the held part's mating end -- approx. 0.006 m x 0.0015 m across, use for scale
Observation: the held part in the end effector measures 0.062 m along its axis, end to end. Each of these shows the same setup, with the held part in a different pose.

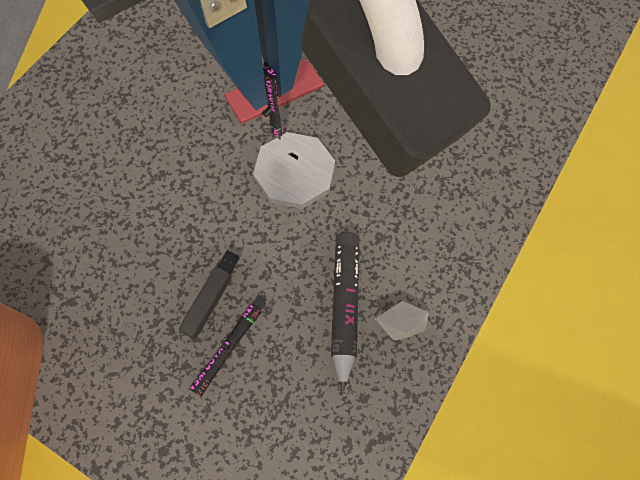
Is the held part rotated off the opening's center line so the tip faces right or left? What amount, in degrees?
2.0 deg right
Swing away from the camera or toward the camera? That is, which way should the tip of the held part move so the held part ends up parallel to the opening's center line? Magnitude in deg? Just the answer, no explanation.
2.4 deg toward
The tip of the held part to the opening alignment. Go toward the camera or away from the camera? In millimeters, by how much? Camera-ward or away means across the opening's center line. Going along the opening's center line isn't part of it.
5 mm toward
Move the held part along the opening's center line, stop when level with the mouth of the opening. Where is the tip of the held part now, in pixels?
(279, 149)
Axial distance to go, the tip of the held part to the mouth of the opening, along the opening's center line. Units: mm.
14 mm

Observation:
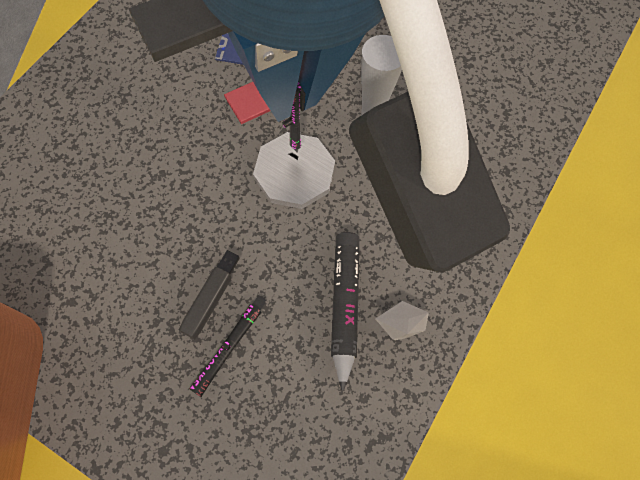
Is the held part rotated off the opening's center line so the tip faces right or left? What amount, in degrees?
0.0 deg
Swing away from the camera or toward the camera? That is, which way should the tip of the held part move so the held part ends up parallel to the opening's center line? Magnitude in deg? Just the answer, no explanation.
0.0 deg
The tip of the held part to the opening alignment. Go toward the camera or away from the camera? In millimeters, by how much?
1 mm away
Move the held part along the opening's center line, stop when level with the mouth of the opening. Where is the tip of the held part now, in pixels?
(295, 157)
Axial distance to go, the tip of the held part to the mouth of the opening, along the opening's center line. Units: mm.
8 mm

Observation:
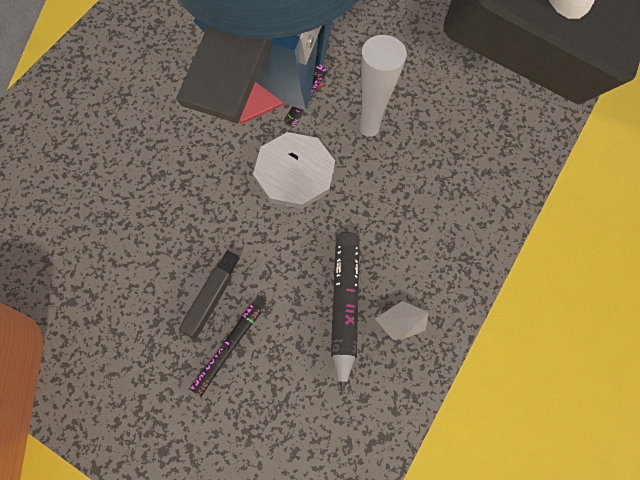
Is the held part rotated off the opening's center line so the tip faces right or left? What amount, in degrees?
14.1 deg left
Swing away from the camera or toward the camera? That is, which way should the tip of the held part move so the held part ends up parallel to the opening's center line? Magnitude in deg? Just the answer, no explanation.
9.0 deg toward
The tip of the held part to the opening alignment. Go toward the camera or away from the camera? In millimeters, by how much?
4 mm toward
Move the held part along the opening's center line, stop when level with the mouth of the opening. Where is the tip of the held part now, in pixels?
(290, 150)
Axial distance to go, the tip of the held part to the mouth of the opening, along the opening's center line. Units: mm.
28 mm

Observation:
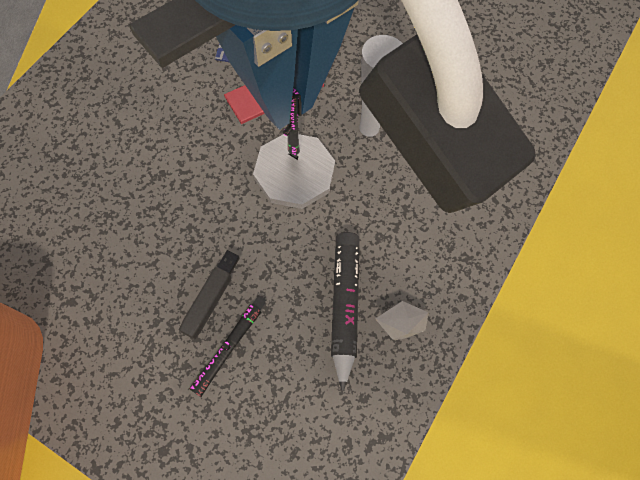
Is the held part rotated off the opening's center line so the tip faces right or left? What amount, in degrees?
0.3 deg right
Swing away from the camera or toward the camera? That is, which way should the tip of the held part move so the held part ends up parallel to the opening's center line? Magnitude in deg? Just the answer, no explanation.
0.5 deg away
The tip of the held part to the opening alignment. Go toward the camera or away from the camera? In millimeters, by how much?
0 mm
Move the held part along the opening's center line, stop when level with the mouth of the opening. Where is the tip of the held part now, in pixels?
(293, 155)
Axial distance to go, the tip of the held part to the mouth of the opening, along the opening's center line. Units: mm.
0 mm

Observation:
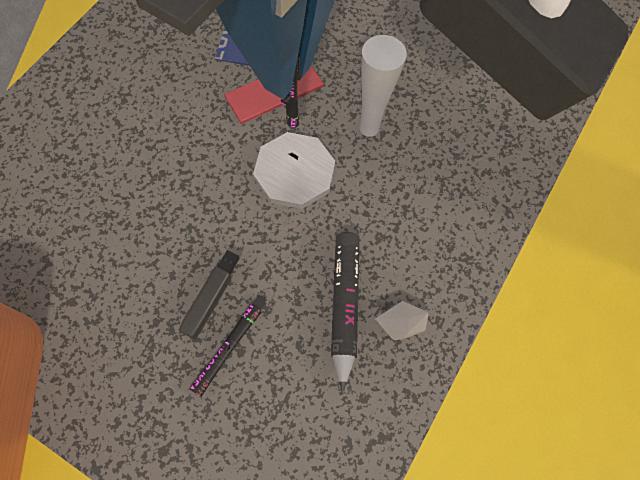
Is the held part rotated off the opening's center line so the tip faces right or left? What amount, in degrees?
0.0 deg
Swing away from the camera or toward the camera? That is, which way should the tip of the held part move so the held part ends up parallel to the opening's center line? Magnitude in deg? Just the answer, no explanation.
0.0 deg
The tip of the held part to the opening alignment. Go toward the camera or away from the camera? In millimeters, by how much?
0 mm
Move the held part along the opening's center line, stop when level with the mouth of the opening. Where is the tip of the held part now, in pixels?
(293, 155)
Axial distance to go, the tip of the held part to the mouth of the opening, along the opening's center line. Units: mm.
30 mm

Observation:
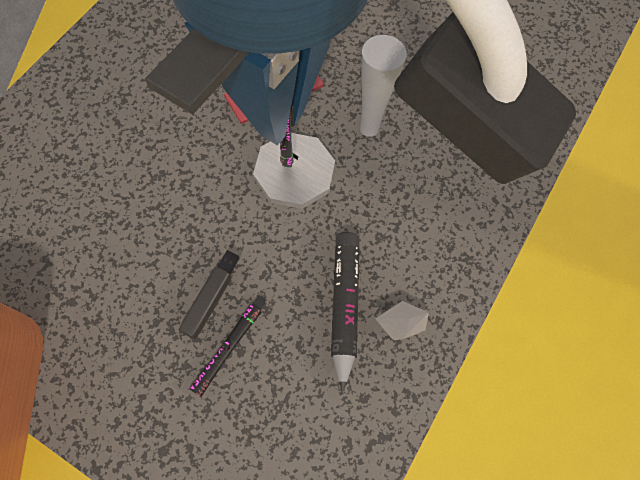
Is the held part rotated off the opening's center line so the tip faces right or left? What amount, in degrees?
0.1 deg left
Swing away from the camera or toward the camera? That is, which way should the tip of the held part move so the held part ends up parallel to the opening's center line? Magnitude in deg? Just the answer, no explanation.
0.0 deg
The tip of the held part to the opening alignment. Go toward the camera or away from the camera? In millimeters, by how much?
8 mm away
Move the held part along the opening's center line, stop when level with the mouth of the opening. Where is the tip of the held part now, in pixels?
(287, 166)
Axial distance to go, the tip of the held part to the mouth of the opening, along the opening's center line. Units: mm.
1 mm

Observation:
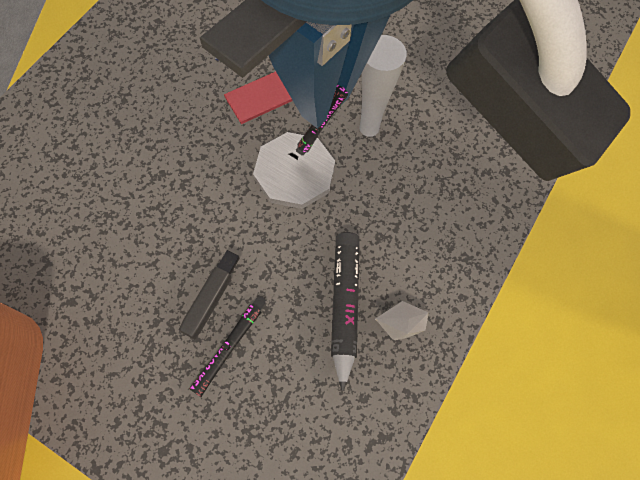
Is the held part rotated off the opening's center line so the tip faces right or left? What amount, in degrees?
20.5 deg left
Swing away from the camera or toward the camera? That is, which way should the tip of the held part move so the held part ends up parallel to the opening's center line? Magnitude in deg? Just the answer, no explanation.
1.3 deg away
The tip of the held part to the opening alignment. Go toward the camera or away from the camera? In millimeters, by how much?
2 mm away
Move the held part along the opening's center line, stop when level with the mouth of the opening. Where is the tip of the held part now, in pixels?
(299, 158)
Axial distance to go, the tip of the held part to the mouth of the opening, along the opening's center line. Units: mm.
7 mm

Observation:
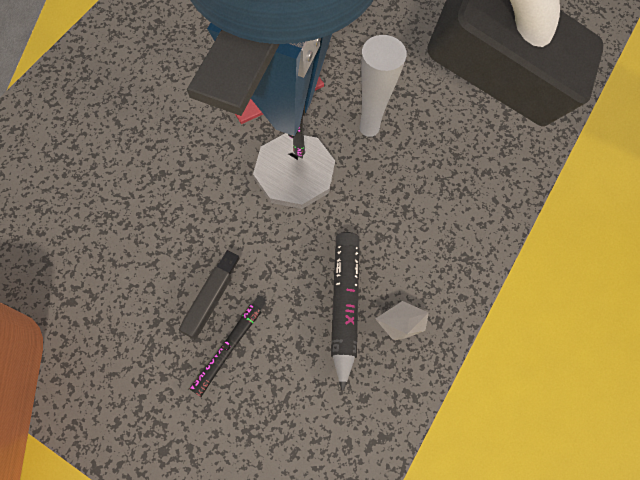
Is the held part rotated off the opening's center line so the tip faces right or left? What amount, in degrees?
1.1 deg right
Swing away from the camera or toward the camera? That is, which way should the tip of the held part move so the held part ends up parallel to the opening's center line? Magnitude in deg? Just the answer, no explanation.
0.8 deg toward
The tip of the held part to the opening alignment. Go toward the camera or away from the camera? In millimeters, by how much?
2 mm away
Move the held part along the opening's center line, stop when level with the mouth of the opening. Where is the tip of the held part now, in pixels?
(299, 157)
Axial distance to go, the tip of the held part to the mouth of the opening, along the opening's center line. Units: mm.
2 mm
